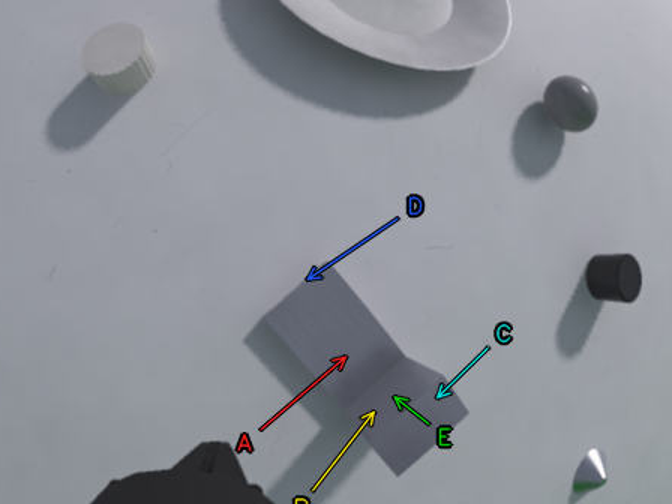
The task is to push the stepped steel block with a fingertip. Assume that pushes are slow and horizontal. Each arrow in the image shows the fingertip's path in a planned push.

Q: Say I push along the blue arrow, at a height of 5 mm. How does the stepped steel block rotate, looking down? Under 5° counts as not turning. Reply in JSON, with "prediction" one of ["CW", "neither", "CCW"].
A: {"prediction": "CCW"}
